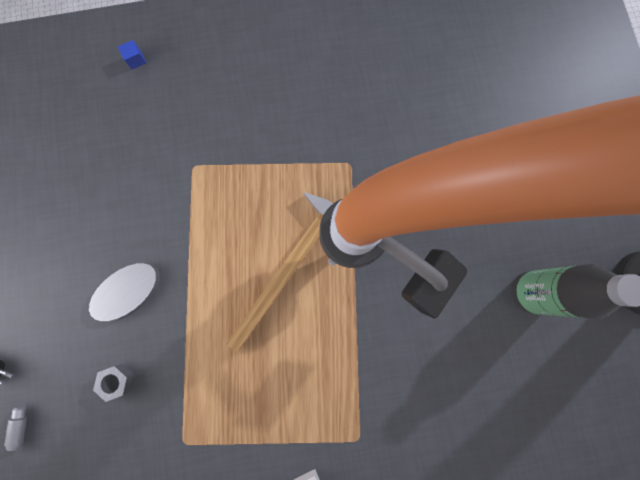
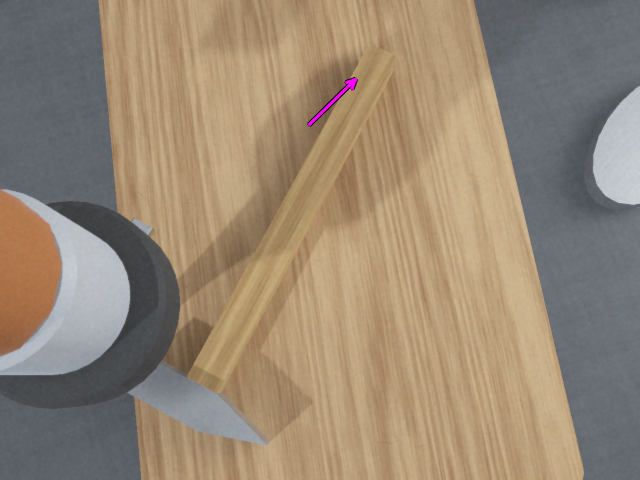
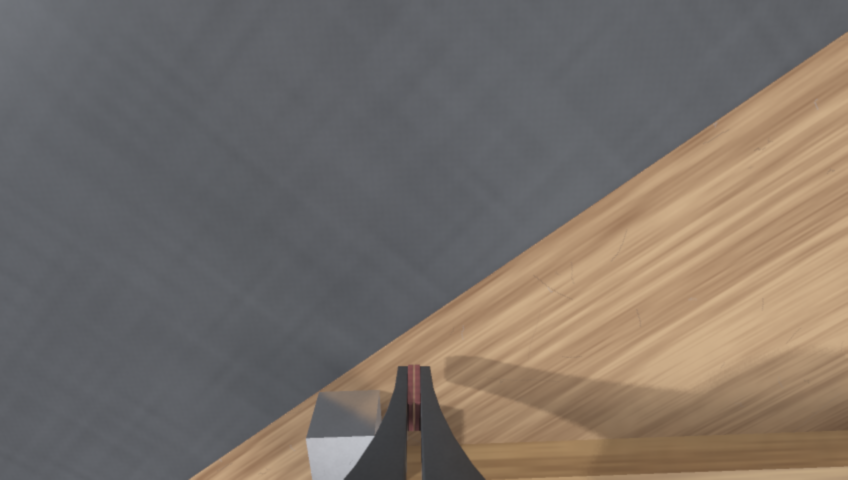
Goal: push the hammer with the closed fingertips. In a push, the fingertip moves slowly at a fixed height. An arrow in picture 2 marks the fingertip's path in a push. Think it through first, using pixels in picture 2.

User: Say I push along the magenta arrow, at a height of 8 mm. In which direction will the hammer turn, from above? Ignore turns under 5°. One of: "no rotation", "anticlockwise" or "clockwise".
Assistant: Center of mass: (207, 369)
Path: (309, 124) to (355, 79)
Looking along the push, its line passes 58 mm left of the center of mass.
The fingertip meets that side 74° from head-on, so it slides along it, and the force ends up near the center of mass.
Answer: no rotation
